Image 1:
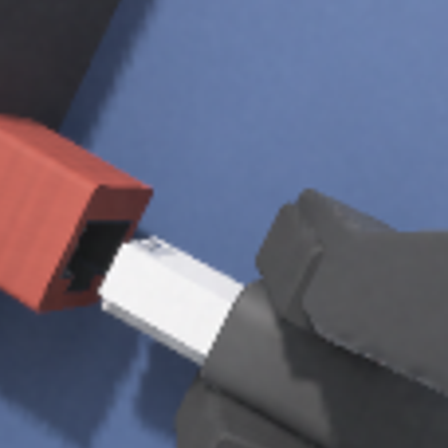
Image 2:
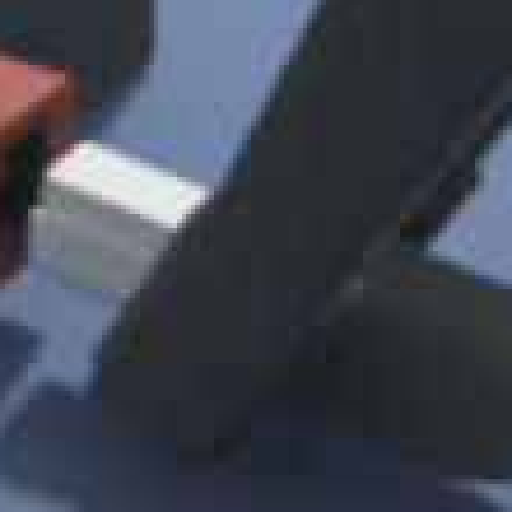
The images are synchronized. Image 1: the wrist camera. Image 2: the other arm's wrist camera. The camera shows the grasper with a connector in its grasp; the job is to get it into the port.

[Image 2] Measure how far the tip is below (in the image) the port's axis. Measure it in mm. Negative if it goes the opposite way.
0.7

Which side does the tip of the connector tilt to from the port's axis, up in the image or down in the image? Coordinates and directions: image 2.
Up

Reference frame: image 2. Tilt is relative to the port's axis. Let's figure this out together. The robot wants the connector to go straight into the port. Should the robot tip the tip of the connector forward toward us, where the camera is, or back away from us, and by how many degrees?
Back away from us, 3 degrees.

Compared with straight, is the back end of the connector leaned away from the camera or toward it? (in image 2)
Away from the camera
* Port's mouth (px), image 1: (97, 248)
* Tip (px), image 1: (127, 264)
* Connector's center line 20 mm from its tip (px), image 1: (272, 345)
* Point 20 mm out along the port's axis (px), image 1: (236, 331)
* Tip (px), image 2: (60, 209)
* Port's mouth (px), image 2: (26, 190)
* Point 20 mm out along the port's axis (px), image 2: (205, 249)
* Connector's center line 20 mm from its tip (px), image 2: (241, 285)
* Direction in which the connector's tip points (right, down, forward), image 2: [-0.81, -0.41, 0.42]
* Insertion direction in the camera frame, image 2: [-0.81, -0.35, 0.48]
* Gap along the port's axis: 4.0 mm
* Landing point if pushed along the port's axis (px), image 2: (26, 197)
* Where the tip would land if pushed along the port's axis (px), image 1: (100, 248)
